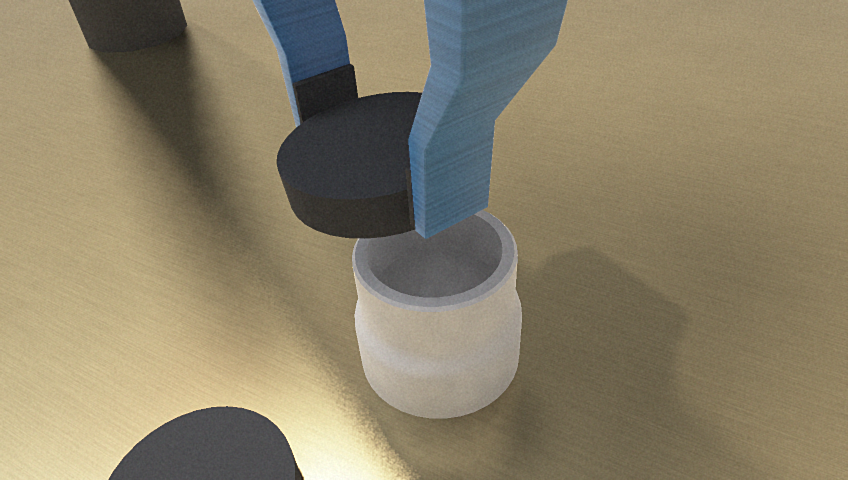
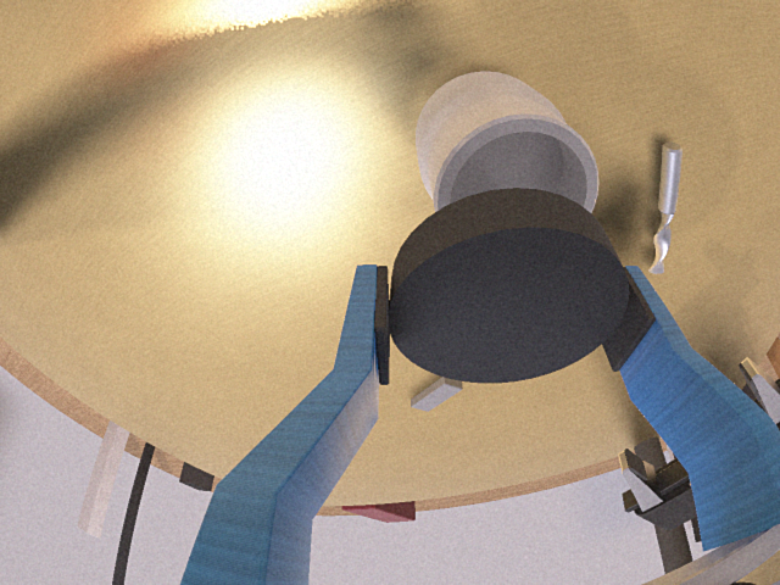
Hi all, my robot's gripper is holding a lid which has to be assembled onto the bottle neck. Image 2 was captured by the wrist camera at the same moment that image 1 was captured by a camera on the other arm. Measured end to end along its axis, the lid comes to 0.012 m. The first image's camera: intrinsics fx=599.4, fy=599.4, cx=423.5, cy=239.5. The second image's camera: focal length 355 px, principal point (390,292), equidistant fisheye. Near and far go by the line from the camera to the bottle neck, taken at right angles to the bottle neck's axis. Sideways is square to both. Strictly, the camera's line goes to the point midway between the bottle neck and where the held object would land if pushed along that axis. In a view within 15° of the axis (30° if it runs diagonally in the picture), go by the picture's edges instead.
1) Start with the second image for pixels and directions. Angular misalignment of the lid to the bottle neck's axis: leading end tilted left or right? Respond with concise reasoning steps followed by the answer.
Leading end at (504,284)
10 mm back along its center line: (510,317)
If it were straight, that would be at (513,315)
The difference has a component of 3.9 px left
At about 4.42 px/mm, that's 3.9 / 4.42 = 0.9 mm
Its back end leans asin(0.9 / 10) = 5° that way, so its leading end points right
Final answer: right
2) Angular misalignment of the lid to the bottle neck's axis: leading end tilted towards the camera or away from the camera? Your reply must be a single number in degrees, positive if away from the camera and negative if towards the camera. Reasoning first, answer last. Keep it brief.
Leading end at (504,284)
10 mm back along its center line: (510,317)
If it were straight, that would be at (513,315)
The difference has a component of 0.6 px away from the camera
At about 2.8 px/mm, that's 0.6 / 2.8 = 0.2 mm
Its back end leans asin(0.2 / 10) = 1° that way, so its leading end points towards the camera
Final answer: -1
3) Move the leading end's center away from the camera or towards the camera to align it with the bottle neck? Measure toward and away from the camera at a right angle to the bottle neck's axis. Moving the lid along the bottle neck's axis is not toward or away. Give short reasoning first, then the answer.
The second image: leading end at (504,284), bottle neck at (521,200)
The first image: leading end at (384,177), bottle neck at (434,248)
Let g be the gap along the axis, d the offset away from the second image's camera, and s the offset to the right in the second image
s ≈ -13.0 mm
In the second image it looks 15.8 mm out along the axis: 0.58 g + 0.81 d + 0.09 s = 15.8
In the first image it looks 21.0 mm out along the axis: 0.75 g - 0.6 d - 0.28 s = 21.0
Solving: g = 25.4 mm, d = 2.8 mm
Final answer: towards
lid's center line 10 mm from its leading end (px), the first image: (377,146)
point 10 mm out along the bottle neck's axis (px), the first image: (432,223)
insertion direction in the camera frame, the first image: [0.05, 0.76, 0.65]
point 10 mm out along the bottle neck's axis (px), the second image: (532,219)
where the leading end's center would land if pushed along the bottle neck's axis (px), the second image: (484,225)
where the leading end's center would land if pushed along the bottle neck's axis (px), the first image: (392,244)
